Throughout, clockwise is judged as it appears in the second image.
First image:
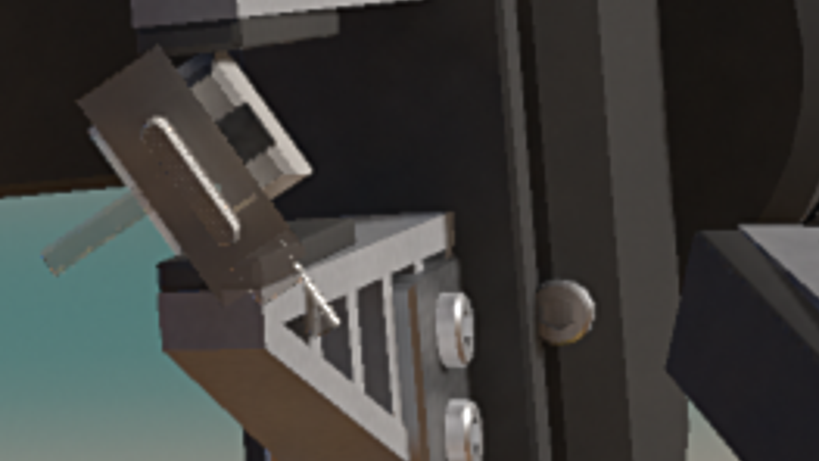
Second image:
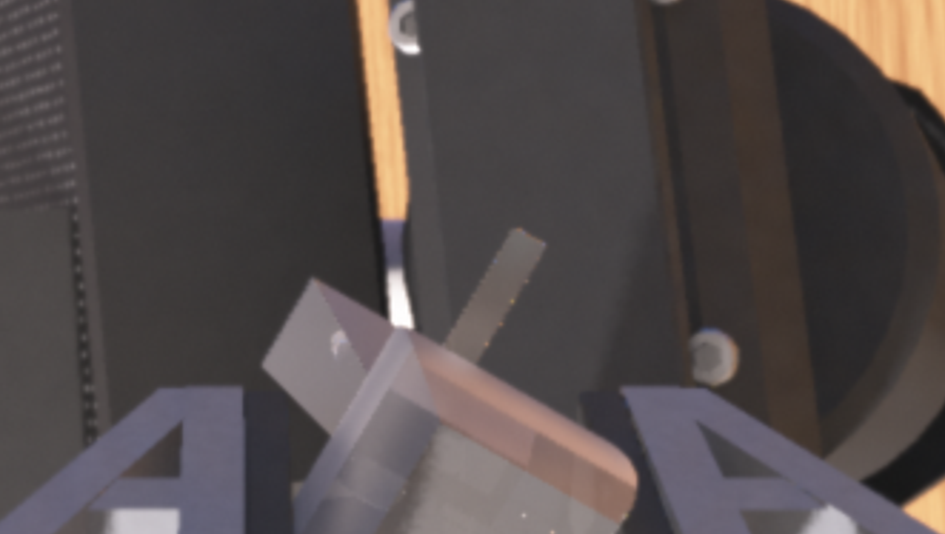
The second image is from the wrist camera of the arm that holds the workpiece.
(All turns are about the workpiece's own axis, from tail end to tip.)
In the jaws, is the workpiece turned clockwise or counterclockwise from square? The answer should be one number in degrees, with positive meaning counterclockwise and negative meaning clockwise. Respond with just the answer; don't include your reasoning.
-30

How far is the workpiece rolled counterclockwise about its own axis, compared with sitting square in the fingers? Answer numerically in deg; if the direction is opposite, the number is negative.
-30

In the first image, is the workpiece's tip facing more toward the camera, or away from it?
Toward
